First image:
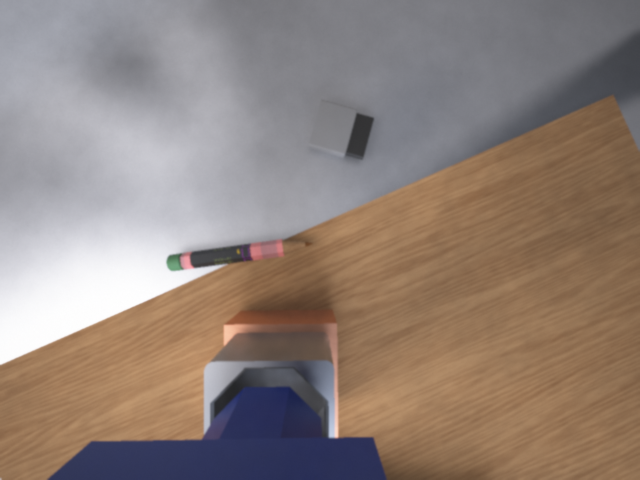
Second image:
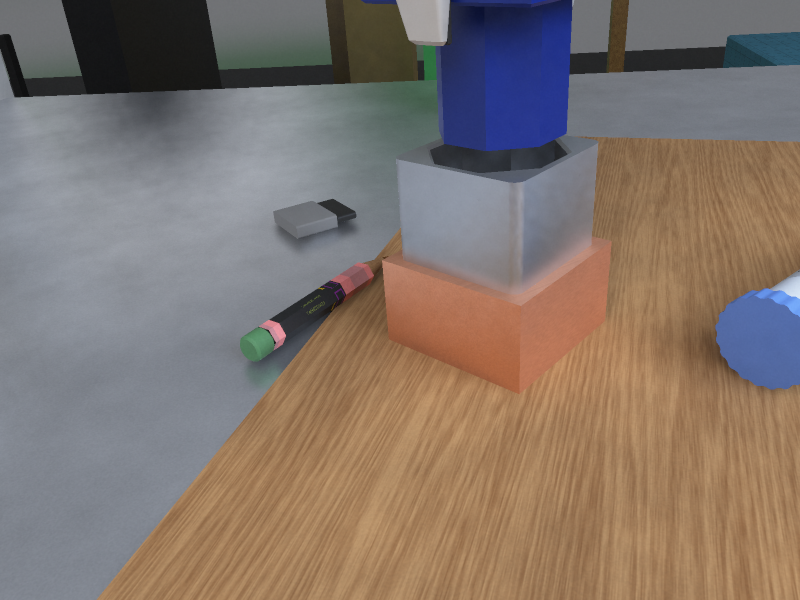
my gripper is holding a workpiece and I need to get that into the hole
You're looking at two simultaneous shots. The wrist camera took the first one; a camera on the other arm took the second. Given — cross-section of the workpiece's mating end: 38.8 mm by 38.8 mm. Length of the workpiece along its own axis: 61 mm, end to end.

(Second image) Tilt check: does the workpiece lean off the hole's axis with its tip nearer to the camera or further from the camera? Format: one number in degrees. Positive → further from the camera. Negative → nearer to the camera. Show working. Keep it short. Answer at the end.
Tip at (500, 132)
30 mm back along its center line: (500, 34)
If it were straight, that would be at (501, 34)
The difference has a component of 0.0 px nearer to the camera
At about 0.5 px/mm, that's 0.0 / 0.5 = 0.0 mm
Its rear end leans asin(0.0 / 30) = 0° that way
=> 0
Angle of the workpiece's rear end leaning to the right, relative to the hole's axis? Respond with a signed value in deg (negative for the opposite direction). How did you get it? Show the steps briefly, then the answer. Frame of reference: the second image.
Tip at (500, 132)
30 mm back along its center line: (500, 34)
If it were straight, that would be at (501, 34)
The difference has a component of 0.1 px to the left
At about 3.32 px/mm, that's 0.1 / 3.32 = 0.0 mm
Its rear end leans asin(0.0 / 30) = 0° that way
=> 0
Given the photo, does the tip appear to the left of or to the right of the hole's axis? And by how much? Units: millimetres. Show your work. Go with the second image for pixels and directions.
Tip at (500, 132), hole at (497, 149)
Gap along the axis ≈ 6.0 mm
Pushed straight in, it lands at (500, 150)
Its miss has a component of 3.8 px to the right
Scale that way ≈ 3.07 px/mm
Offset = 3.8 / 3.07 = 1.2 mm
=> 1.2 mm right
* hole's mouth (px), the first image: (269, 426)
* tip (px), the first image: (267, 441)
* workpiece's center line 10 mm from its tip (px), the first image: (262, 462)
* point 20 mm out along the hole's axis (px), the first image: (259, 468)
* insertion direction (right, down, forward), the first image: [-0.01, 0.02, 1.00]
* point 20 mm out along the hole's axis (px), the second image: (497, 87)
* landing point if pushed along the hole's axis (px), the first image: (270, 430)
